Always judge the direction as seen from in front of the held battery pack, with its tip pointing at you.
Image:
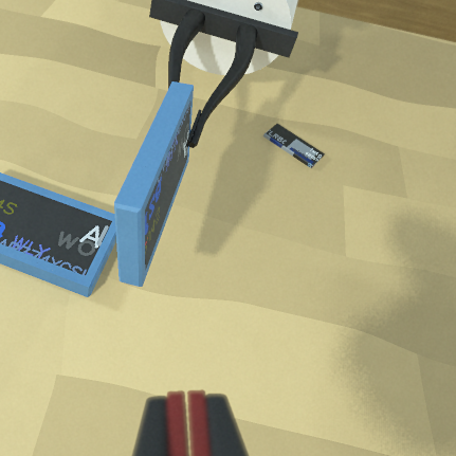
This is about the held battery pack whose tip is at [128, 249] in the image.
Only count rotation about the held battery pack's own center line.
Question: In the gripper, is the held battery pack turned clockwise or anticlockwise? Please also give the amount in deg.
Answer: anticlockwise, 9°
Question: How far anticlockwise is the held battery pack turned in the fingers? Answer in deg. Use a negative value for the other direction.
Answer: 9
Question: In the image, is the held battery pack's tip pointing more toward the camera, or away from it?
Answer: toward
